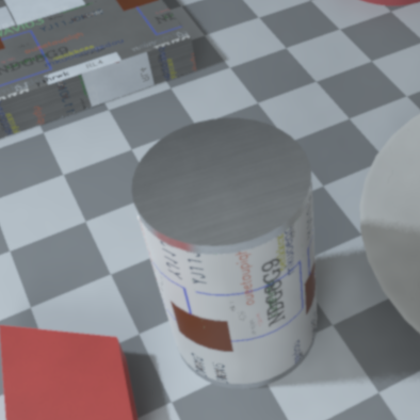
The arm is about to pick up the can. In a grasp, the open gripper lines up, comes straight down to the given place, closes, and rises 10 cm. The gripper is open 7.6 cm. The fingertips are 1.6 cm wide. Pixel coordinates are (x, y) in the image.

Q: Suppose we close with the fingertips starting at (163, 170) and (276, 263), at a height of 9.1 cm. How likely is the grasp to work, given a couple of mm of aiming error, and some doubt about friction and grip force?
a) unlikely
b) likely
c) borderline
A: c
